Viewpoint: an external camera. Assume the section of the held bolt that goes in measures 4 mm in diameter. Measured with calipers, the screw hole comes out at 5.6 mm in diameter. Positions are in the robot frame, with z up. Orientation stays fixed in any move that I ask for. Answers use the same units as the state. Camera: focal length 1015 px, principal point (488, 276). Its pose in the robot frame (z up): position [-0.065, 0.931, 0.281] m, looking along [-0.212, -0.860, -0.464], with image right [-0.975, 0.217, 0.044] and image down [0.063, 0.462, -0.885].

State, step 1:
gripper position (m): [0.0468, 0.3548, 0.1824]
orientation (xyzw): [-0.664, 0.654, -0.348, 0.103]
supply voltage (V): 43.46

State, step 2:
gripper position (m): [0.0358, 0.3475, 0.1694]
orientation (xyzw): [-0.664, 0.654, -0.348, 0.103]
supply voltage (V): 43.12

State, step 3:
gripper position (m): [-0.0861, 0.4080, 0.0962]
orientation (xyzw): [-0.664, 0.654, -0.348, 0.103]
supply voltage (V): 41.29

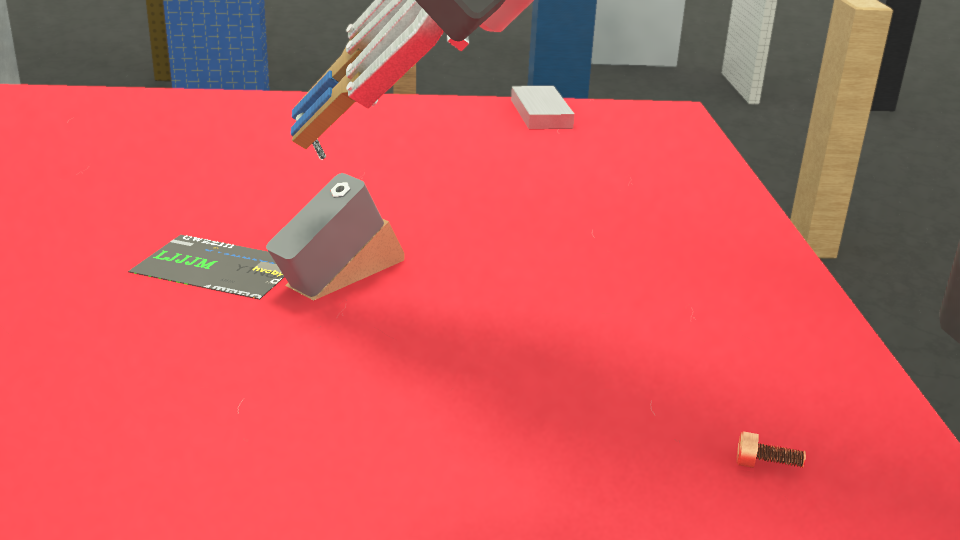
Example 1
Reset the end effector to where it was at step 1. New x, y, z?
[0.0468, 0.3548, 0.1824]
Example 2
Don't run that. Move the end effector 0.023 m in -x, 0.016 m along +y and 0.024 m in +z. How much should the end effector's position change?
[-0.0230, 0.0160, 0.0240]
